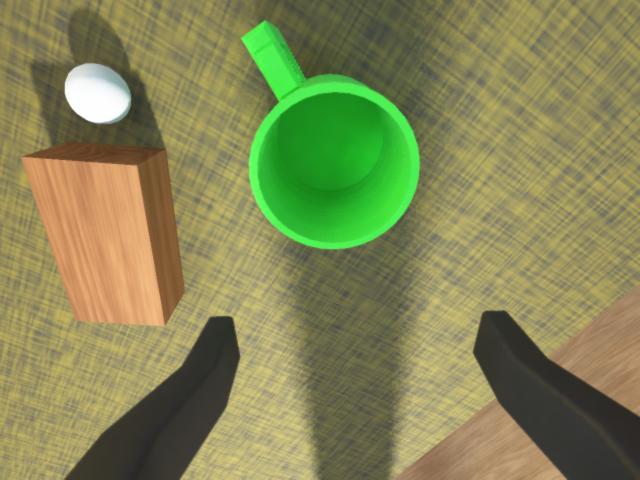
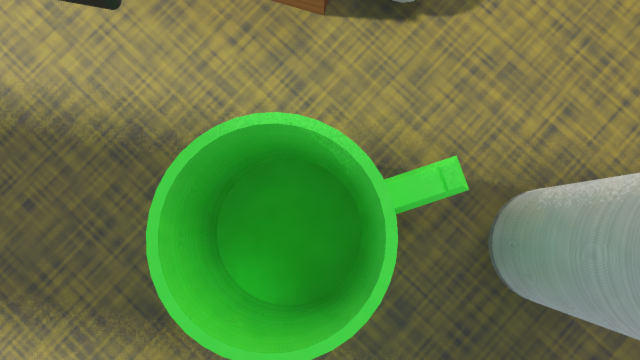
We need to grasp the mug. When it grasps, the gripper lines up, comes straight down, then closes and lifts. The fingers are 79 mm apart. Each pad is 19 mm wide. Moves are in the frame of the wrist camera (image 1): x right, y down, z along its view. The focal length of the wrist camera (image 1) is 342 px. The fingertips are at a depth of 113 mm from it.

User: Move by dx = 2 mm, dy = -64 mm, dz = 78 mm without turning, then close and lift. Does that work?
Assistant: No.

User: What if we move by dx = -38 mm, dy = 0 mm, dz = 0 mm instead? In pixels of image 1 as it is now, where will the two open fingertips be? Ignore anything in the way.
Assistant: [120, 338] and [359, 333]

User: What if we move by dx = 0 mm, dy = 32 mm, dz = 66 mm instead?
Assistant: [267, 364] and [418, 361]

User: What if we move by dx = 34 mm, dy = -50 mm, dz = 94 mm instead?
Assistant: [330, 211] and [461, 207]

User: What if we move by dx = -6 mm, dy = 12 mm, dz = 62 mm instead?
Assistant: [253, 327] and [408, 324]
